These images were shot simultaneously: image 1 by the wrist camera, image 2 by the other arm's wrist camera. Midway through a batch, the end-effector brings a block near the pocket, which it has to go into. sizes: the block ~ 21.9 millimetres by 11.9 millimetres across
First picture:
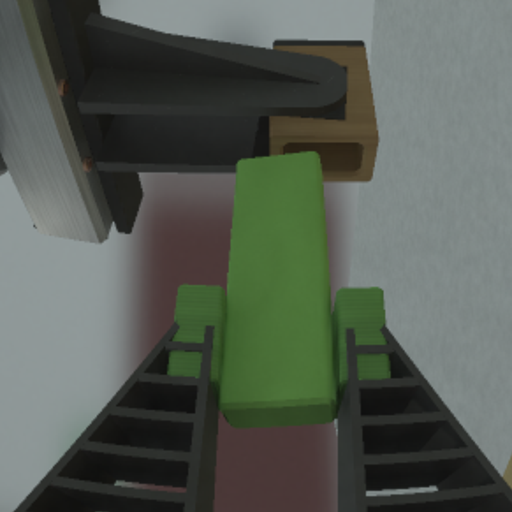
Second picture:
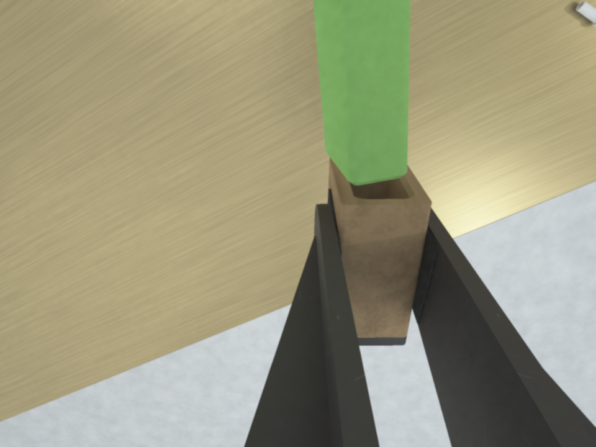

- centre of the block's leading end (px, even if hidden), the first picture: (280, 169)
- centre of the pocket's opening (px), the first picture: (323, 160)
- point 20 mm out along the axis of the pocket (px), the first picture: (325, 217)
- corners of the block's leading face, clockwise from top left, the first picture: (240, 159), (315, 151), (319, 177), (247, 185)
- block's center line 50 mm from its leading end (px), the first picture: (279, 328)
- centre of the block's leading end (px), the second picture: (362, 164)
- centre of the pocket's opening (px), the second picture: (375, 176)
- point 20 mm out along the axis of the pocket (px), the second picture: (383, 94)
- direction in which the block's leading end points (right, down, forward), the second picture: [0.11, 0.86, 0.49]
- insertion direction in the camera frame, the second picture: [0.00, 0.86, 0.50]
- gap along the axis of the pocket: 8.2 mm
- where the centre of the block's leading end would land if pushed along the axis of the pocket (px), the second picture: (359, 198)
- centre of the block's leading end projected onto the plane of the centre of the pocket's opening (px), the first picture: (280, 146)
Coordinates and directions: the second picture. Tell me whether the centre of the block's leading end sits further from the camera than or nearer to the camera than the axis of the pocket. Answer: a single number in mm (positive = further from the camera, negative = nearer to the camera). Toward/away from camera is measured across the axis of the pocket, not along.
-13.0
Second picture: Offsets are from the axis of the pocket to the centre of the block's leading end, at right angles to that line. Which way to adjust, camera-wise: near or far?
Far.
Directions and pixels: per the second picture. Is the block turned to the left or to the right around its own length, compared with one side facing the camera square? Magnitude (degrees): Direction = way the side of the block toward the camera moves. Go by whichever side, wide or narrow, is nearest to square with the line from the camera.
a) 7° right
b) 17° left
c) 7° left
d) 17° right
d
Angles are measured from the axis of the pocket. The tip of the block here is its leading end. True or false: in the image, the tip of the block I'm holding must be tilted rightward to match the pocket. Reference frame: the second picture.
False
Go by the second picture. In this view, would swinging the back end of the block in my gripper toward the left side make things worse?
Yes
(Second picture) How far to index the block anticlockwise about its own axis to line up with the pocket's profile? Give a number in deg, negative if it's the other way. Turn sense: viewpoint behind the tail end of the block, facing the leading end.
-9
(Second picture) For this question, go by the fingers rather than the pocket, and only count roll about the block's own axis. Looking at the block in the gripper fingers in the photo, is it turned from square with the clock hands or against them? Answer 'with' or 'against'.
against
